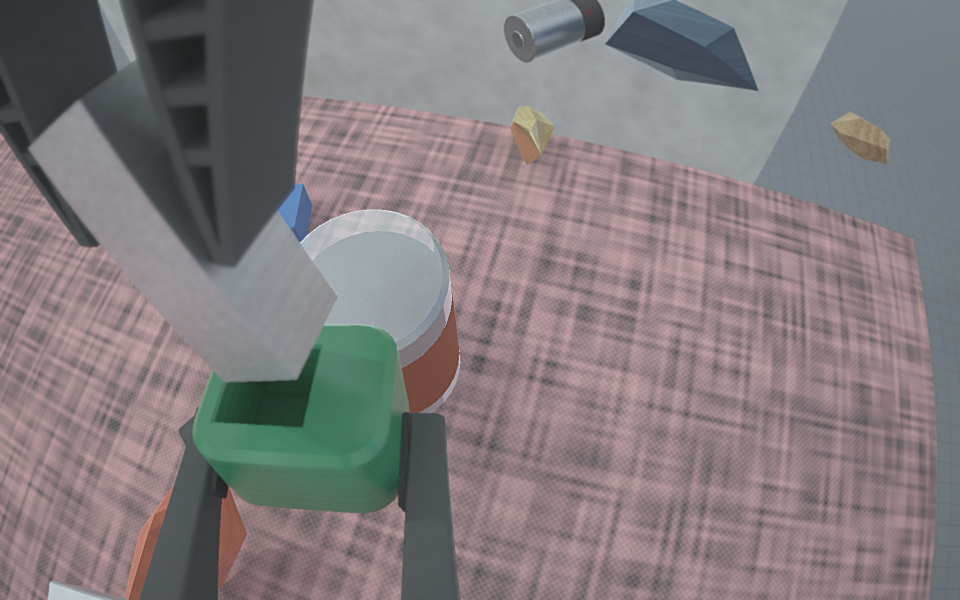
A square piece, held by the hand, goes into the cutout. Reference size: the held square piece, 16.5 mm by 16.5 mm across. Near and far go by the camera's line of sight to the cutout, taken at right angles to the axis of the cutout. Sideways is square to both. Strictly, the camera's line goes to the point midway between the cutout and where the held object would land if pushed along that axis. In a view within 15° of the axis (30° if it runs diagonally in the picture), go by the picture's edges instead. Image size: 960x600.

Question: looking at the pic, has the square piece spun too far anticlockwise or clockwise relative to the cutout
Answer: clockwise
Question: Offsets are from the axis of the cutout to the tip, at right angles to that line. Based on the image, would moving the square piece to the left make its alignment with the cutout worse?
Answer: No
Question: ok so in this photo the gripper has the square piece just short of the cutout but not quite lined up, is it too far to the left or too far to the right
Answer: too far to the right
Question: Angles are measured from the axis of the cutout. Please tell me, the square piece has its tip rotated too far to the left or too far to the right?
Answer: Too far to the right.
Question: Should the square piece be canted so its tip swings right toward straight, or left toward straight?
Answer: Left
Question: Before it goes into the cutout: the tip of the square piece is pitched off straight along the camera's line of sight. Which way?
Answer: Toward the lens
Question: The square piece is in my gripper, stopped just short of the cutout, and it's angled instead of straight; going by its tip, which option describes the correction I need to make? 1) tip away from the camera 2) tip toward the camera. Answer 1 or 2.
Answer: 1
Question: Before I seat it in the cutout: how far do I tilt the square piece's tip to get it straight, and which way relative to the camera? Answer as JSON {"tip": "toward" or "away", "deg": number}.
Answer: {"tip": "away", "deg": 15}
